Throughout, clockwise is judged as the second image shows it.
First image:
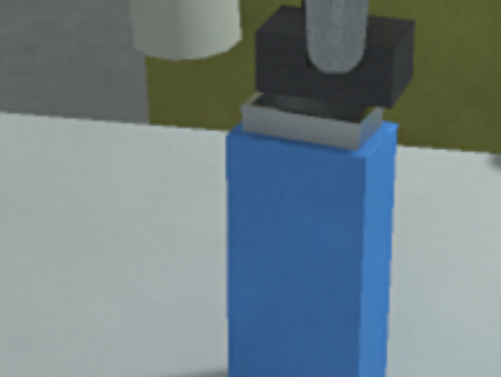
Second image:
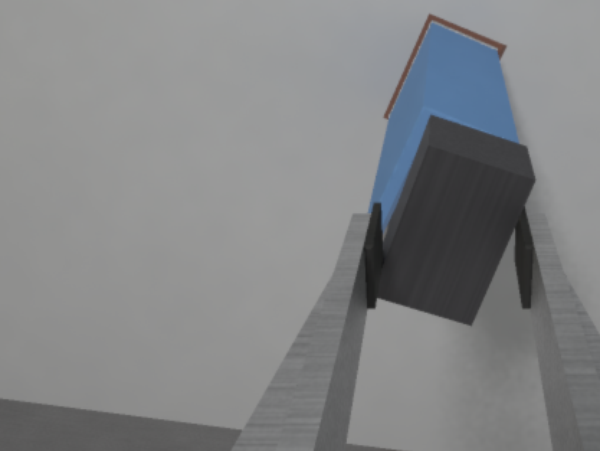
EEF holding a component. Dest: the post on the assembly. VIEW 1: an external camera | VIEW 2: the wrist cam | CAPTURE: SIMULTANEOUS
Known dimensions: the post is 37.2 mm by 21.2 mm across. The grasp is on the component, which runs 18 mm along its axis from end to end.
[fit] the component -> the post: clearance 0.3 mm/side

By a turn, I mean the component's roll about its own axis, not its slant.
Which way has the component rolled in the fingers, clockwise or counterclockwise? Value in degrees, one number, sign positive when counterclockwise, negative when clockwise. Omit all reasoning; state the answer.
-20
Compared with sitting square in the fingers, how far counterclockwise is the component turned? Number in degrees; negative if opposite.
-20
